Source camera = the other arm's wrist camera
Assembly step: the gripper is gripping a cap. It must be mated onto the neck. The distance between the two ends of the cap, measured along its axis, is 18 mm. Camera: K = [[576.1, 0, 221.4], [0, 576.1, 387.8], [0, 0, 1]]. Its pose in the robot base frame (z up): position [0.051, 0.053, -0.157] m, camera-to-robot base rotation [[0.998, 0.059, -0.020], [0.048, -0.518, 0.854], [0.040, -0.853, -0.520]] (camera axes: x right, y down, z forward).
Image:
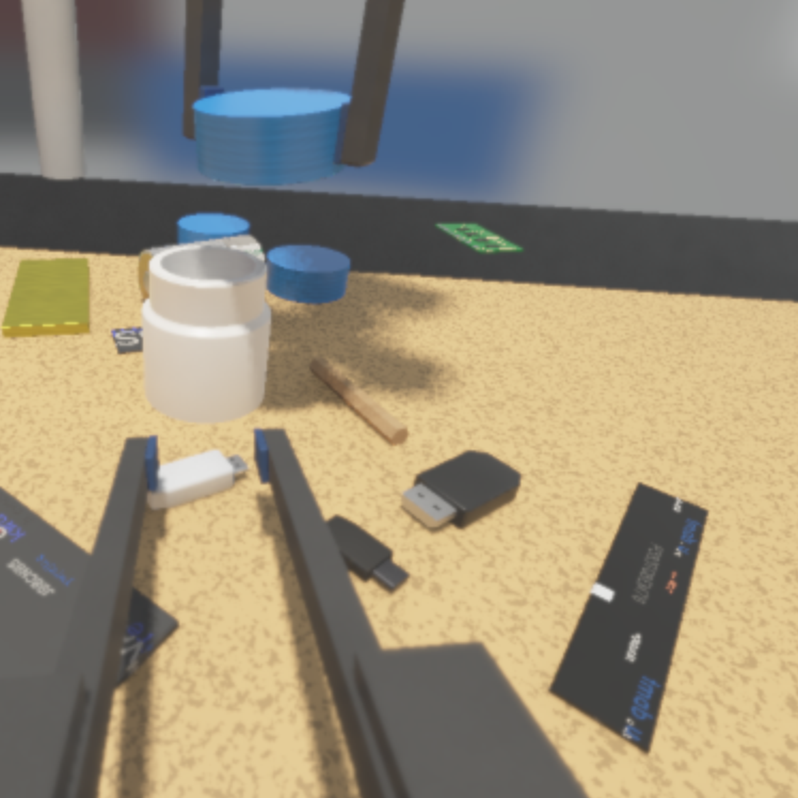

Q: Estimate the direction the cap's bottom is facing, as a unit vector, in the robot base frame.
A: [0.09, 0.07, -0.99]
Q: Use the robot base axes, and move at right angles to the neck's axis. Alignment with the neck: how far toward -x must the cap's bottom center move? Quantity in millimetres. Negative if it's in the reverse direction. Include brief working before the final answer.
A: Move to the right ≈ -19.8 mm, along [1.00, 0.01, 0.00]
Move further from the camera ≈ 7.7 mm, along [-0.01, 1.00, 0.00]
x: -19.8 × 1.0 + 7.7 × -0.01 = -19.9 mm
So: 19.9
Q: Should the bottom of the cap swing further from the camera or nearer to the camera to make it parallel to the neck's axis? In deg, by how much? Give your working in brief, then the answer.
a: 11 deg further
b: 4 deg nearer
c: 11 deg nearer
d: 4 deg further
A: If it were straight, the cap would be seen about 80° from end-on
It's seen about 76° from end-on
Its top leans 80 - 76 = 4° nearer to the camera, so its bottom points further from the camera
So: b
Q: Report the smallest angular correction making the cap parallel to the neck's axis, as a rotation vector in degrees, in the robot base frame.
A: [-4, 5, 0]
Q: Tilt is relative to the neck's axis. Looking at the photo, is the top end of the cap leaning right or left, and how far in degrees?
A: Left, 5°
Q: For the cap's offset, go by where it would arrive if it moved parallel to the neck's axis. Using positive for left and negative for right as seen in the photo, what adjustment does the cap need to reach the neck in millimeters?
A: +19.8 mm
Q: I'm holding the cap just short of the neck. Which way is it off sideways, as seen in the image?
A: Right.
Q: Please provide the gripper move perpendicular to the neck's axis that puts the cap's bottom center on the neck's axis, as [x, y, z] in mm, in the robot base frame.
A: [-19.9, 7.5, 0.0]
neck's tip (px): (208, 263)
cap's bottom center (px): (271, 164)
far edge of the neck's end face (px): (211, 245)
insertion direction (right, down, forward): [-0.04, 0.85, 0.52]
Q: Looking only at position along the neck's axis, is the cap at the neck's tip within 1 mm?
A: no
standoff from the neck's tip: 36.6 mm
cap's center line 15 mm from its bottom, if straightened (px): (275, 113)
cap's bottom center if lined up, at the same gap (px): (211, 157)
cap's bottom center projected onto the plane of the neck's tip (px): (262, 273)
